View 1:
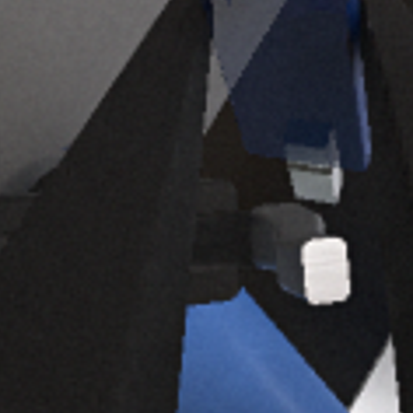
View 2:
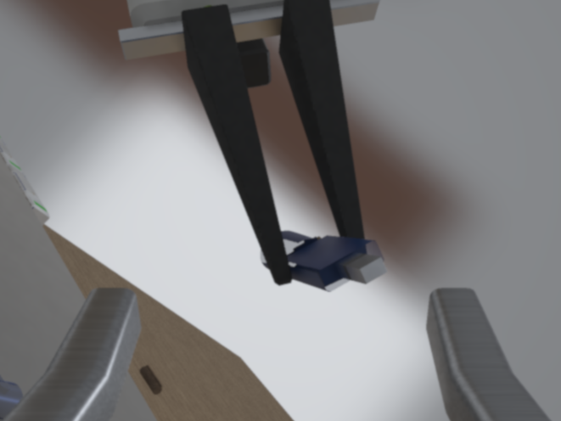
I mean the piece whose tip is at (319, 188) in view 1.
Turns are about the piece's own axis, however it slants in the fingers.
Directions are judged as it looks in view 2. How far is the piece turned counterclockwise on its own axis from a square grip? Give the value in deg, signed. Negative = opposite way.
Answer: 14
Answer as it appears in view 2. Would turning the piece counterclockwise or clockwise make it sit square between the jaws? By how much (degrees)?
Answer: clockwise, 14°
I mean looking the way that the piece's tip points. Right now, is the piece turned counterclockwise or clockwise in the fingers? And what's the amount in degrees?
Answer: clockwise, 14°
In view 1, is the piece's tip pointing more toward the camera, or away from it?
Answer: away
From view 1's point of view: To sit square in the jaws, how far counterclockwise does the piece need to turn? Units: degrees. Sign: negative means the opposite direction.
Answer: 14
